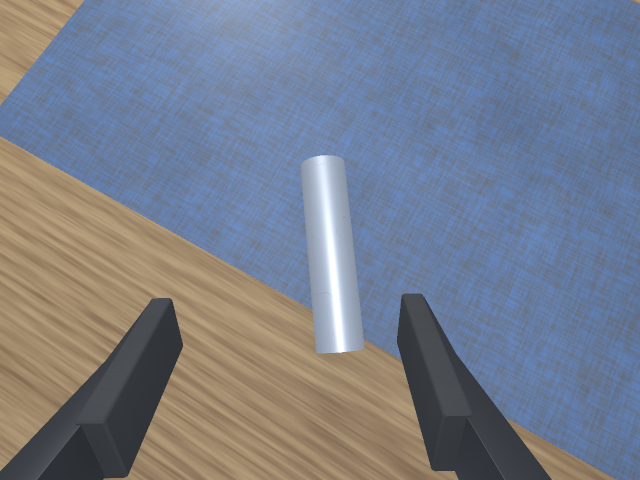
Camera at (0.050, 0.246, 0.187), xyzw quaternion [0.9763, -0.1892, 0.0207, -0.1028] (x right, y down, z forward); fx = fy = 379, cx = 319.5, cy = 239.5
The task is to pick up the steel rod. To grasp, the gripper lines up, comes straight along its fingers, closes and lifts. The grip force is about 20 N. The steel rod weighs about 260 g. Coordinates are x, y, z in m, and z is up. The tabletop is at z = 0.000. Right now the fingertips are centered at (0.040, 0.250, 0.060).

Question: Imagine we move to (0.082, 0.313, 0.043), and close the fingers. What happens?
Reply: The fingers miss it, and close on air.
